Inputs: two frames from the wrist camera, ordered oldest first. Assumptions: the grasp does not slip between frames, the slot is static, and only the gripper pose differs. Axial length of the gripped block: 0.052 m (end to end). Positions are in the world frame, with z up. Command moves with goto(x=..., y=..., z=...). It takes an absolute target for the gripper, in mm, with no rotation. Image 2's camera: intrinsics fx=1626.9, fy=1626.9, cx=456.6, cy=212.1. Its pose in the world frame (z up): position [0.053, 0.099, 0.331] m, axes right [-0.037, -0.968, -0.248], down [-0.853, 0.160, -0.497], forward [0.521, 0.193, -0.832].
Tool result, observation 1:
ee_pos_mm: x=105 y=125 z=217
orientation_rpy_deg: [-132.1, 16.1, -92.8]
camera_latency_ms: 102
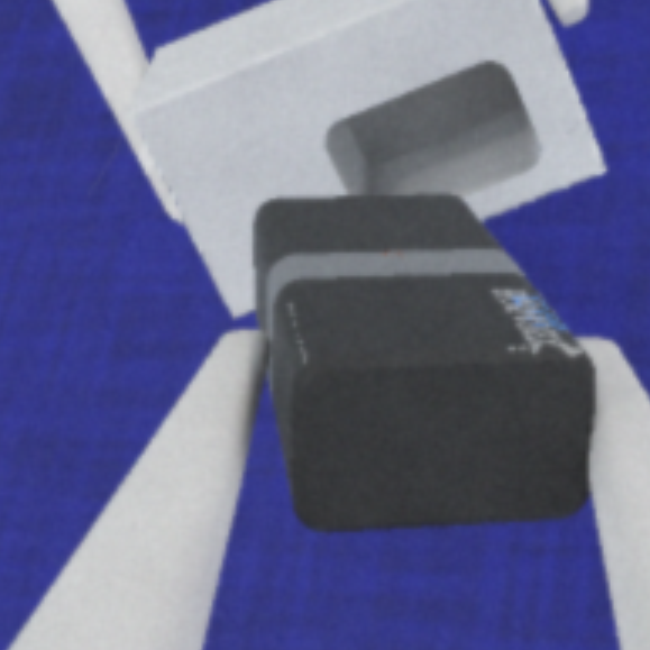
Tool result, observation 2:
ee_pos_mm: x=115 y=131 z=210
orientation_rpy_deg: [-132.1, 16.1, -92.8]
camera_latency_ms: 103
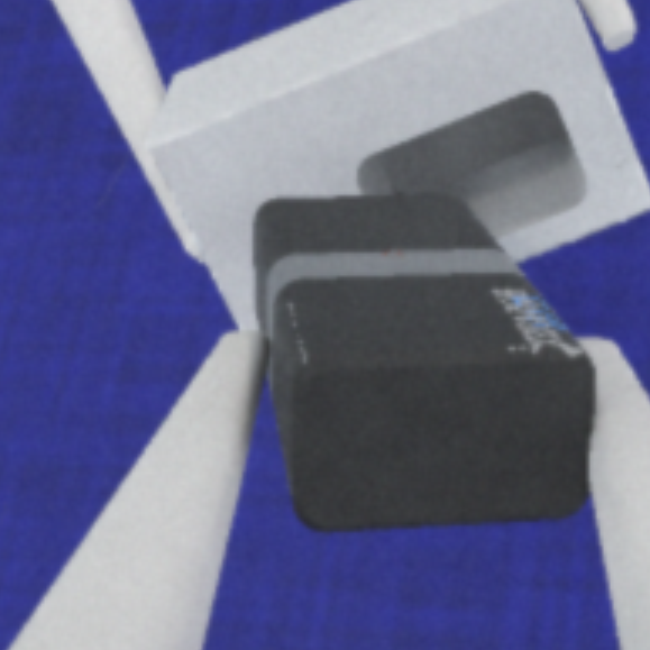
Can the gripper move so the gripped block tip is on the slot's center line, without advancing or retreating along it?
goto(x=118, y=118, z=211)

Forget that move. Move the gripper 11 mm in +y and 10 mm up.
goto(x=115, y=142, z=220)

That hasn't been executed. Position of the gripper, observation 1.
x=105 y=125 z=217

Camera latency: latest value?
103 ms
